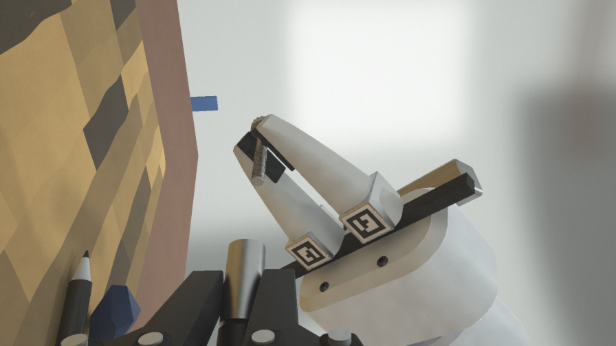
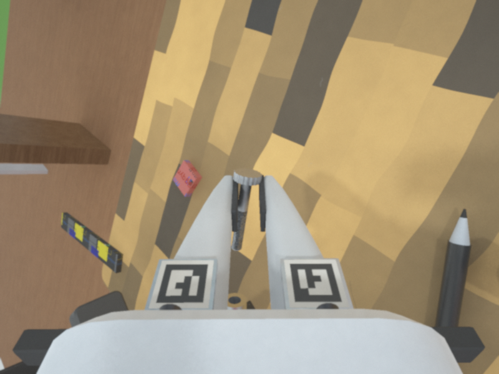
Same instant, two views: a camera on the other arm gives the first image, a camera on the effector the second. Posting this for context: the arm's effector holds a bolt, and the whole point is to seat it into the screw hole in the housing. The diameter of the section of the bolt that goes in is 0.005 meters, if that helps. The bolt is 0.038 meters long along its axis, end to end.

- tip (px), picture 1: (257, 181)
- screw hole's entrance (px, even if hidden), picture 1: (247, 248)
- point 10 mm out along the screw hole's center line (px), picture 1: (249, 222)
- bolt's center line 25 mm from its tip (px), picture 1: (262, 143)
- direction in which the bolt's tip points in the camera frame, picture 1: [0.01, 0.64, -0.77]
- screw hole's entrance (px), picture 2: (234, 300)
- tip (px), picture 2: (236, 247)
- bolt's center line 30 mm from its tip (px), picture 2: (245, 189)
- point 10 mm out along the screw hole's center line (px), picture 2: (234, 282)
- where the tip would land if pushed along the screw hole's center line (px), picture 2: (236, 303)
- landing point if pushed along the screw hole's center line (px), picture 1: (251, 251)
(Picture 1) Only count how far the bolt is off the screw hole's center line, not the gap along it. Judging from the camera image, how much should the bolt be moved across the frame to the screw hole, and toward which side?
1.4 mm toward the left
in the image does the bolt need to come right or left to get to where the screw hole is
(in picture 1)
left
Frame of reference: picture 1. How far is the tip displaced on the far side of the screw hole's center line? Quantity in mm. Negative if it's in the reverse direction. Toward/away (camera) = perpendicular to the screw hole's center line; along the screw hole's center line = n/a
2.2
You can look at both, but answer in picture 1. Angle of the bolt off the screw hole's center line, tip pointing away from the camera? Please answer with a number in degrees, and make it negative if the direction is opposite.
-11
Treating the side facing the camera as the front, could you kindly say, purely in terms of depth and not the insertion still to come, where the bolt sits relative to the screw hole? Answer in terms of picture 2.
In front of it
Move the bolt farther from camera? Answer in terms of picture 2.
Yes
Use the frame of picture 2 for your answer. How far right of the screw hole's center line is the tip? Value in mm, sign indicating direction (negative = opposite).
0.9
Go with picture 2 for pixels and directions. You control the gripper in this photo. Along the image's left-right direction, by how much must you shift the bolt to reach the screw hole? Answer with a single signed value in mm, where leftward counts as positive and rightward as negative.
+0.9 mm
